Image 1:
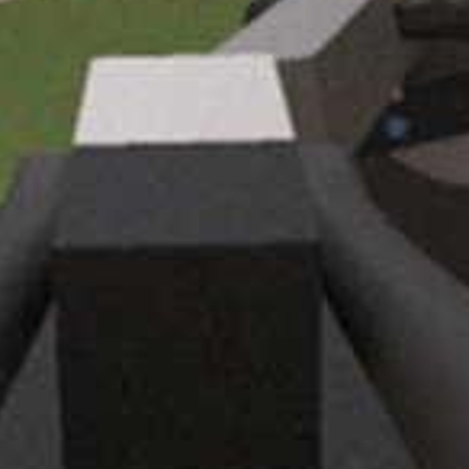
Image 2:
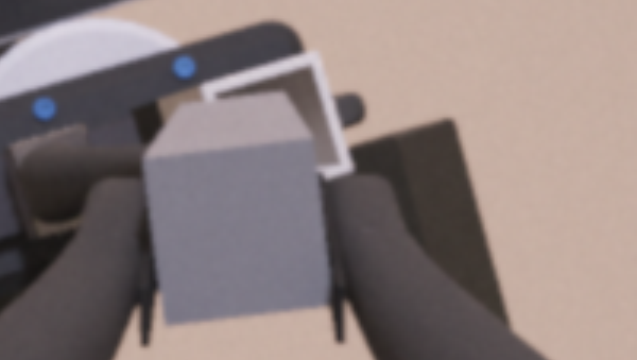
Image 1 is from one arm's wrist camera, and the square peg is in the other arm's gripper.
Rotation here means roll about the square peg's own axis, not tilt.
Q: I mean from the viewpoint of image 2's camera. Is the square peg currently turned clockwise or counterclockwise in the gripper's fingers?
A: Counterclockwise

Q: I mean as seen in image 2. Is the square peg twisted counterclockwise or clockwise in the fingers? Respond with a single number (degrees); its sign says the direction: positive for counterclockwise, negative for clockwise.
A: +6

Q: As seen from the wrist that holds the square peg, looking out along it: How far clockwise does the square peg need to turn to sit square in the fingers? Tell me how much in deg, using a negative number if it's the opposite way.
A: +6
